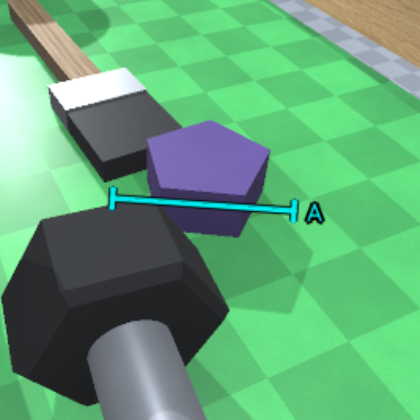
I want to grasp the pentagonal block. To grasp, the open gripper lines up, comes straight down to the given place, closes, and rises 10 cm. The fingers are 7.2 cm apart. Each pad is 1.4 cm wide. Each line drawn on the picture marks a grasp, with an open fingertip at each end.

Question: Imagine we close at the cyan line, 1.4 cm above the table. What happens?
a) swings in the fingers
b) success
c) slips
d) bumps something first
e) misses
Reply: b
